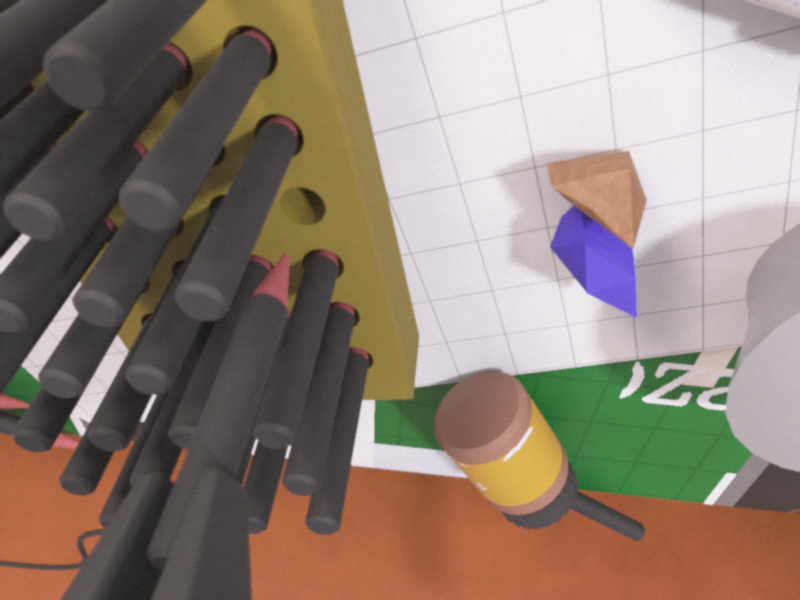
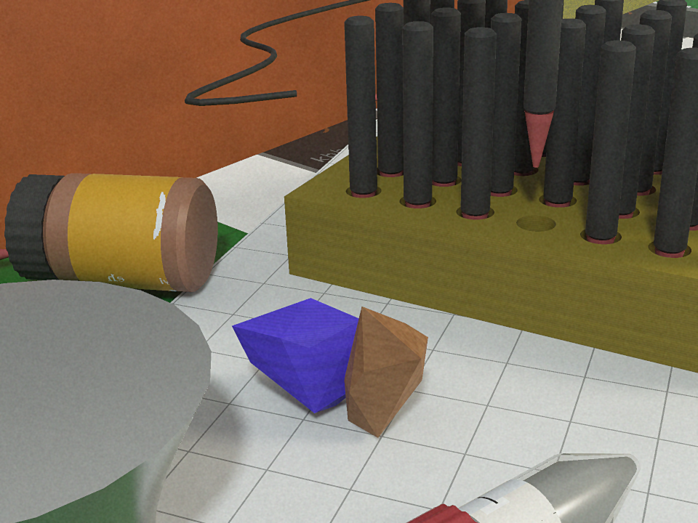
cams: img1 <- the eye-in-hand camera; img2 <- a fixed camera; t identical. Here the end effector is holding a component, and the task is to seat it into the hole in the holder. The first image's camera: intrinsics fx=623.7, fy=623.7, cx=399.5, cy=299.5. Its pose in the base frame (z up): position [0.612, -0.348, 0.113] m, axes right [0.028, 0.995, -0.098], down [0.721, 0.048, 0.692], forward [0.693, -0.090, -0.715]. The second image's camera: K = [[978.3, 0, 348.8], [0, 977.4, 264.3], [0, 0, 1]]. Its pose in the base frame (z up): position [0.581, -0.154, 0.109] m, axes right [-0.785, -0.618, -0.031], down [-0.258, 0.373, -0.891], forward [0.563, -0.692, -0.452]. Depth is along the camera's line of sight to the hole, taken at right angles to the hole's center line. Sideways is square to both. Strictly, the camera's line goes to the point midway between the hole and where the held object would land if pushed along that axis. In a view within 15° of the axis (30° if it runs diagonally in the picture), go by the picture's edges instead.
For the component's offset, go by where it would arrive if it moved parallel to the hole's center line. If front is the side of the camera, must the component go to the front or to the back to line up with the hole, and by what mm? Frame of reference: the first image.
To the front, 1.3 mm.

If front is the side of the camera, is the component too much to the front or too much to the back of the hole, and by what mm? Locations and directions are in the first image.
Too much to the back, 1.3 mm.

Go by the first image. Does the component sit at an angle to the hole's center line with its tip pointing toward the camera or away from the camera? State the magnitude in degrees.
0°
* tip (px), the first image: [286, 255]
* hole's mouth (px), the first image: [302, 206]
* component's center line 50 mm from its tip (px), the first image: [217, 448]
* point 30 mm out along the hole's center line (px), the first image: [272, 291]
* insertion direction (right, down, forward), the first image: [0.10, -0.69, 0.72]
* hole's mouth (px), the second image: [536, 223]
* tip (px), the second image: [535, 166]
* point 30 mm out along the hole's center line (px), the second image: [542, 123]
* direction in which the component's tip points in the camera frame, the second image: [0.03, 0.89, 0.45]
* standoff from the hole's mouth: 17.0 mm
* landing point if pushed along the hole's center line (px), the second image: [532, 221]
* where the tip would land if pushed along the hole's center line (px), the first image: [302, 211]
